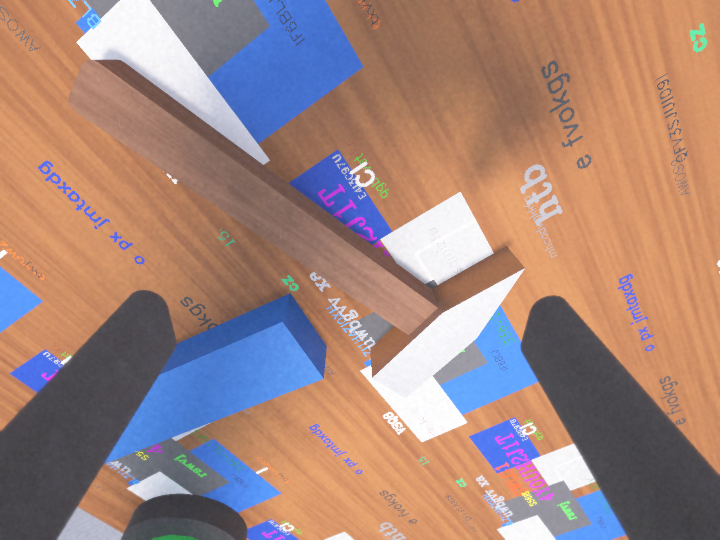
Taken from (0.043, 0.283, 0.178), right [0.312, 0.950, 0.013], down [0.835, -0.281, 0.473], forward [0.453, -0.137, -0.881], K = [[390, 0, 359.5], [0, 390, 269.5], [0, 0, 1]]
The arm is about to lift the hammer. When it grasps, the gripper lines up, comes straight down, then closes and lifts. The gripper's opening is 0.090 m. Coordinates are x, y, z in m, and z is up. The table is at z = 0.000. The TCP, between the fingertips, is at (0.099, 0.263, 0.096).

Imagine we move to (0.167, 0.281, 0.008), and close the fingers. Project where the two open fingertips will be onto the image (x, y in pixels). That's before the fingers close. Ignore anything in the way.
(341, 313) and (510, 316)

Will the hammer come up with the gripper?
Yes.

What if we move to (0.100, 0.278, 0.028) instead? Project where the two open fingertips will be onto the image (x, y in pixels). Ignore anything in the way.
(276, 213) and (497, 217)

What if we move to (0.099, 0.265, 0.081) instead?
(201, 289) and (510, 293)

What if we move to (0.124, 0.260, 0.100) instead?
(204, 404) and (527, 406)

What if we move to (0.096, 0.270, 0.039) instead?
(248, 222) and (484, 226)

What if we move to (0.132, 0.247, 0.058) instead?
(223, 341) and (456, 344)

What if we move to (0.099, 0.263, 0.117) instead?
(134, 379) and (560, 382)

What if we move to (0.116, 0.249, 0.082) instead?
(182, 349) and (469, 352)

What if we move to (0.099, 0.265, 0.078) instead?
(205, 283) and (508, 287)
